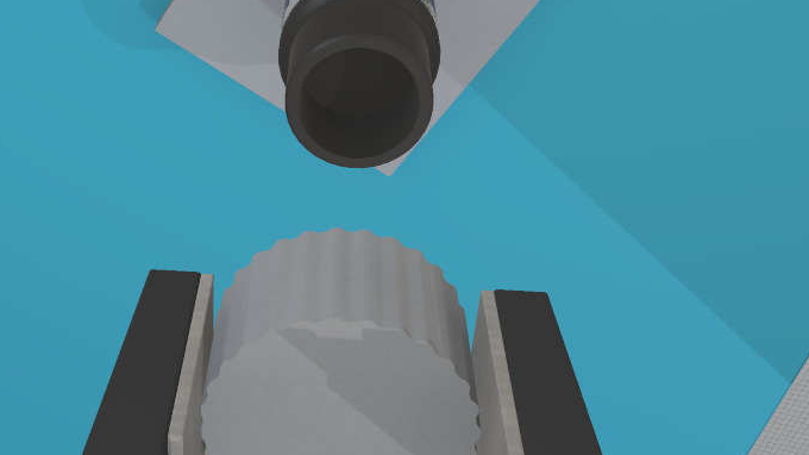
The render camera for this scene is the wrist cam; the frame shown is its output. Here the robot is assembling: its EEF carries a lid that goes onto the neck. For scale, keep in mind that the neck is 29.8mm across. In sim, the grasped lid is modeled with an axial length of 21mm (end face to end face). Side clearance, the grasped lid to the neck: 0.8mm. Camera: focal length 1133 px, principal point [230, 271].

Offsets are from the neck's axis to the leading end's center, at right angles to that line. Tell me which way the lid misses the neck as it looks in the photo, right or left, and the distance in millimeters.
Left, 2.7 millimeters
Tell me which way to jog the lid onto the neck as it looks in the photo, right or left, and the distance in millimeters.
Right, 2.7 millimeters
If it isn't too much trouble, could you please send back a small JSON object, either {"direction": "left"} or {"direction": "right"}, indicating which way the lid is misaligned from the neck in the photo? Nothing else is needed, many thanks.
{"direction": "left"}
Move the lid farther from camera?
Yes
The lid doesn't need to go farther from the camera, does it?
Yes, it does.
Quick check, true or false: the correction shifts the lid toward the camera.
False
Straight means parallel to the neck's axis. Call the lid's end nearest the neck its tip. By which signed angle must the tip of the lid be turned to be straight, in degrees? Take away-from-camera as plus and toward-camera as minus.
-2°
